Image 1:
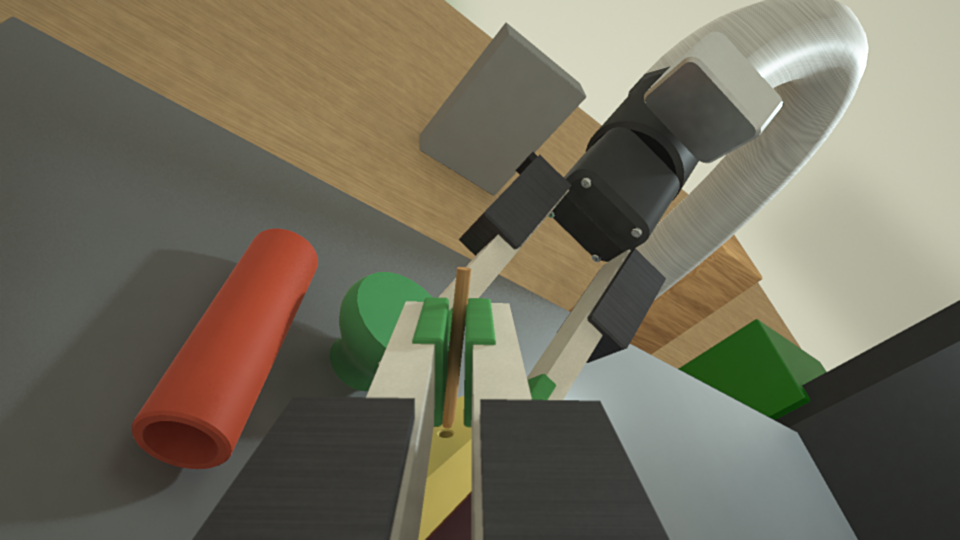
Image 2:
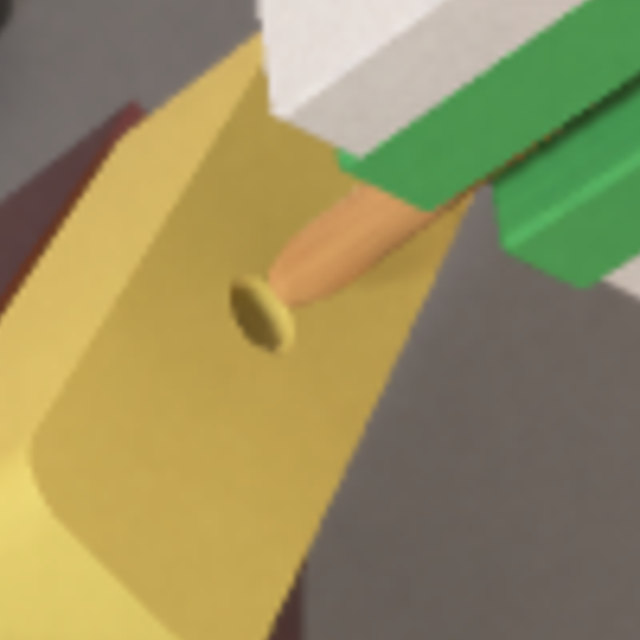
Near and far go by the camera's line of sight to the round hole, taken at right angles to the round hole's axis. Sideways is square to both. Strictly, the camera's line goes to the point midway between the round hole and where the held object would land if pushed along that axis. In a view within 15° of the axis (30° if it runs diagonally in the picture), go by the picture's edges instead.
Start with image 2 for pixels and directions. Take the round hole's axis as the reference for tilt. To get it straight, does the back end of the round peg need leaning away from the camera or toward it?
Away from the camera
